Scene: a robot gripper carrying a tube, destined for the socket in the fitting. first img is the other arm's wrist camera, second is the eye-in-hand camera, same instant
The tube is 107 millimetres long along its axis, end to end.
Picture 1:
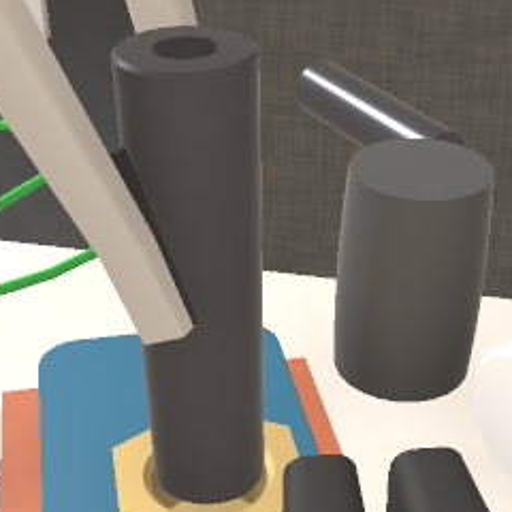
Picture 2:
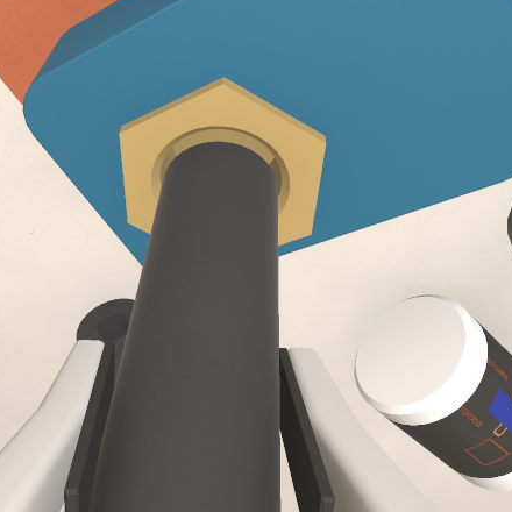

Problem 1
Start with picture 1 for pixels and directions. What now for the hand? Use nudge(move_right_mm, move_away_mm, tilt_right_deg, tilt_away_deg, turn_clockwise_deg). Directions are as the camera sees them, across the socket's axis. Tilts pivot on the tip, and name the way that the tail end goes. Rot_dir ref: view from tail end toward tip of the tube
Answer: nudge(-0.1, -0.1, 0, 0, 0)
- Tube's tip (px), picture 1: (209, 466)
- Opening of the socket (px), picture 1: (209, 471)
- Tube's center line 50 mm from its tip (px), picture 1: (200, 301)
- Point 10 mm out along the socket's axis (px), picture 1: (208, 441)
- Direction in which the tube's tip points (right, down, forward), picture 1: [0.00, 0.78, 0.62]
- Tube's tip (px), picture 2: (219, 190)
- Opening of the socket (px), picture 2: (219, 186)
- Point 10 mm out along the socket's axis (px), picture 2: (216, 211)
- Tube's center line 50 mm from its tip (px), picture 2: (201, 354)
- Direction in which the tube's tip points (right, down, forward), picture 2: [0.10, -0.64, 0.76]
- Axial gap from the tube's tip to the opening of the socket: 2 mm
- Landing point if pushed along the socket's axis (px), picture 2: (220, 186)
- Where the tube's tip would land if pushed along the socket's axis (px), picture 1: (209, 470)
